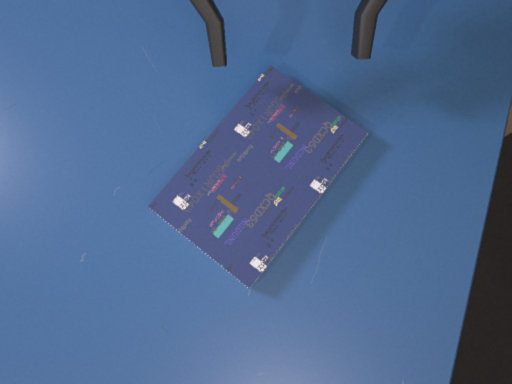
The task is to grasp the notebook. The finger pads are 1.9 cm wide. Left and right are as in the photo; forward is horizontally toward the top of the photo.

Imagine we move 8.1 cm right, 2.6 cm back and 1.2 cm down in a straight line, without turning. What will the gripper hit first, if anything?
Nothing
